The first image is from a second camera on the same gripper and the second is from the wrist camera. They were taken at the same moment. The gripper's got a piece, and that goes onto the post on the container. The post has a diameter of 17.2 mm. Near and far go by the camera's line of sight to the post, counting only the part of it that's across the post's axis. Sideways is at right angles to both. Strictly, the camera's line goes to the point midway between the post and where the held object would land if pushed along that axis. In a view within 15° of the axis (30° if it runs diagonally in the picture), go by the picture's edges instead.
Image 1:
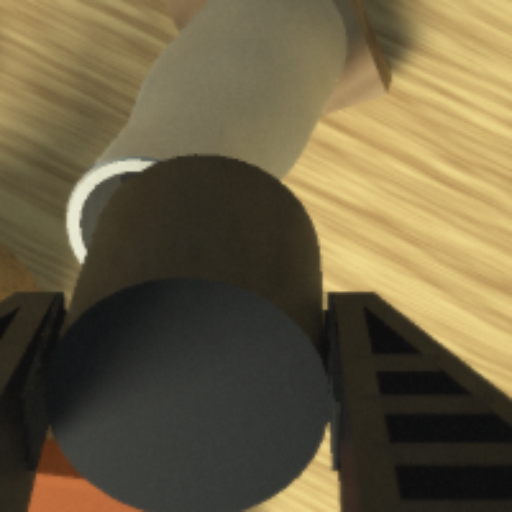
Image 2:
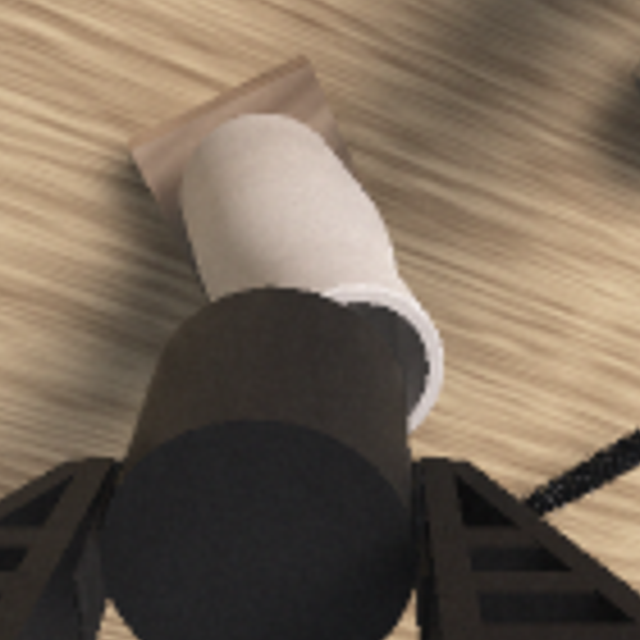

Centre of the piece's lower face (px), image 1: (206, 261)
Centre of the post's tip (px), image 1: (144, 234)
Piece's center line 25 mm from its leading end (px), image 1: (188, 397)
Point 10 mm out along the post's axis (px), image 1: (114, 279)
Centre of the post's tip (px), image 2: (355, 374)
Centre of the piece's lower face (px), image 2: (279, 406)
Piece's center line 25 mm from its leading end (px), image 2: (259, 554)
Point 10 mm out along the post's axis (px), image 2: (377, 417)
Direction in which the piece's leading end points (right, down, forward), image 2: [0.00, -0.47, 0.88]
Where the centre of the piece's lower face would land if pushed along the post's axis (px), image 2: (271, 384)
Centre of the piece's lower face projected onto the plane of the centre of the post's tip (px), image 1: (218, 237)

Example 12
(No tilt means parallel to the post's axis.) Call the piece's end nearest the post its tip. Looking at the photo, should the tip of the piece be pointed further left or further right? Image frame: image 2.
It should be pointed further left.

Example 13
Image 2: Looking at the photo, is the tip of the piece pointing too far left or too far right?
It's pointing too far right.

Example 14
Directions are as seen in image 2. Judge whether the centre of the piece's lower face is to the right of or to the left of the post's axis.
Left

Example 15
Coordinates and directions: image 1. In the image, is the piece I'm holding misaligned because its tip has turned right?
No

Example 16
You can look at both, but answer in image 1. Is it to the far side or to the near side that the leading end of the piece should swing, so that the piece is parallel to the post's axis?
Near side

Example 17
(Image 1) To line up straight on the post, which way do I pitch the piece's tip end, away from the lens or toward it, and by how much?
Toward the lens, 7°
